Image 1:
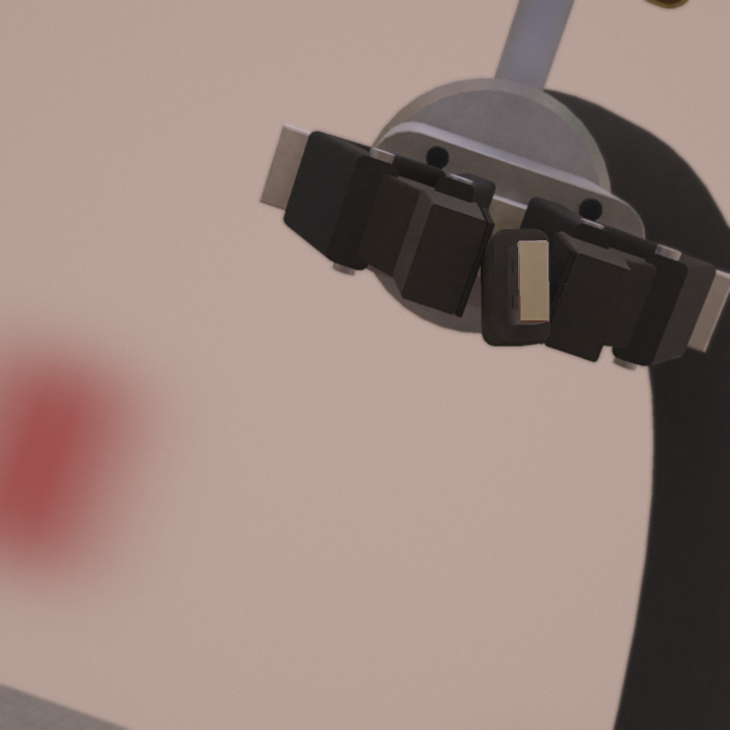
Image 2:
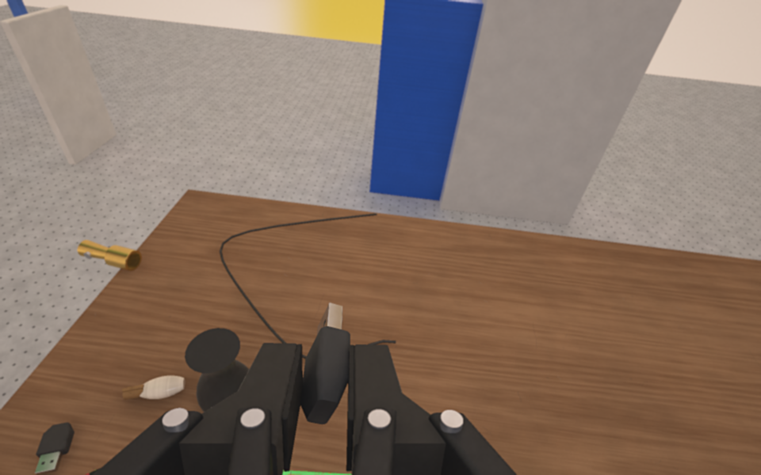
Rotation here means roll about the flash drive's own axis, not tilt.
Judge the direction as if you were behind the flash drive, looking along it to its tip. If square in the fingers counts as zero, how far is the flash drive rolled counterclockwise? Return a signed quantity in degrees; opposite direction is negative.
-19
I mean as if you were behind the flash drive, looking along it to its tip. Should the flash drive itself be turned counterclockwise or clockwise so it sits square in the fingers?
counterclockwise
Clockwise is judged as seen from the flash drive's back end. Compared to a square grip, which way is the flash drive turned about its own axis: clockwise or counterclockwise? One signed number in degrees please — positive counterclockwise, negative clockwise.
-19
